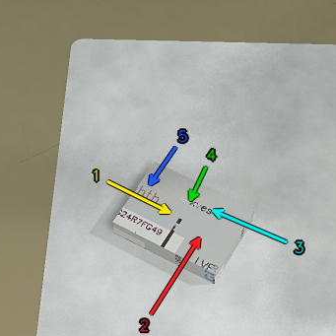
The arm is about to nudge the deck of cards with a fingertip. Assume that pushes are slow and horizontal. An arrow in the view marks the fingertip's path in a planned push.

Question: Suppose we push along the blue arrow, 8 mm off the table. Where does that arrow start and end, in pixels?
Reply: From (175, 147) to (150, 184)

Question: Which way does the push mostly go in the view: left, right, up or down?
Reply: down

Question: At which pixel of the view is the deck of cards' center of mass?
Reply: (183, 221)

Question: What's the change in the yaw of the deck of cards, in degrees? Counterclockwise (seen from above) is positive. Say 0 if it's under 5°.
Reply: 19
